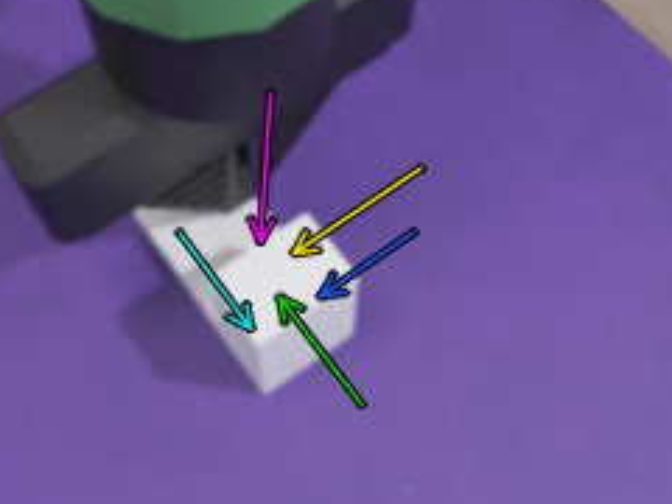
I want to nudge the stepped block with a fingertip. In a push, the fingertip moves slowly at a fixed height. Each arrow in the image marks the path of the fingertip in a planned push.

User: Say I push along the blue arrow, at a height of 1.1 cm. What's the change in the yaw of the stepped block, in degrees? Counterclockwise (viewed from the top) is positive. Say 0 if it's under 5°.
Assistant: -29

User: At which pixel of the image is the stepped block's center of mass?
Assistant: (264, 286)

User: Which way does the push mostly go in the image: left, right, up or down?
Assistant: left
